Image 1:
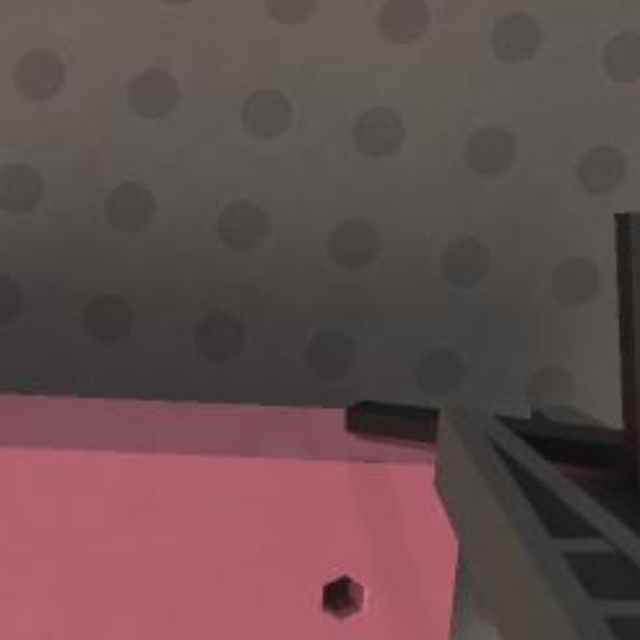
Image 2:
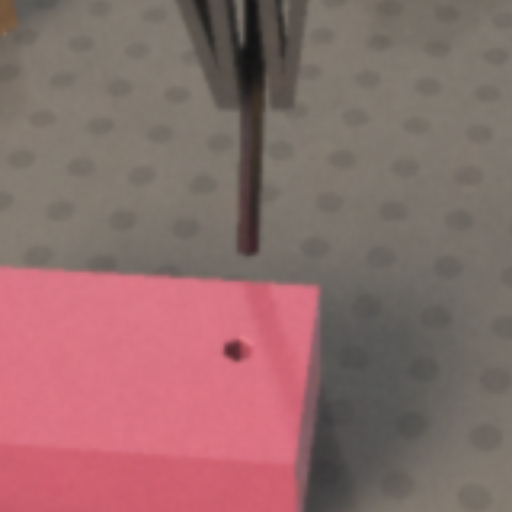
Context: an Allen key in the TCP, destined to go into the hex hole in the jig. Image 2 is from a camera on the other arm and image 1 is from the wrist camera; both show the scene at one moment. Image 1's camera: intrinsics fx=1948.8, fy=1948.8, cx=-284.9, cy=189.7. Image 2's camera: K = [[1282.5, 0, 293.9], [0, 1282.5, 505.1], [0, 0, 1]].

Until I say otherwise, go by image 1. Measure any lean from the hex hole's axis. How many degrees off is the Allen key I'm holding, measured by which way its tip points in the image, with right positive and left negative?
-4°
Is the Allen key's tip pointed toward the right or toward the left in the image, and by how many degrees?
Toward the left, 4°
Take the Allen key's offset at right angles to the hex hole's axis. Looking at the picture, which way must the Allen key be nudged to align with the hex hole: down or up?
Down
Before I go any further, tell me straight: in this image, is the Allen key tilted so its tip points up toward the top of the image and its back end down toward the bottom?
No
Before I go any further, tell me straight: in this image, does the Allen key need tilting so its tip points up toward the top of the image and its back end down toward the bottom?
Yes
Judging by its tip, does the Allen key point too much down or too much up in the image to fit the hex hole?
down
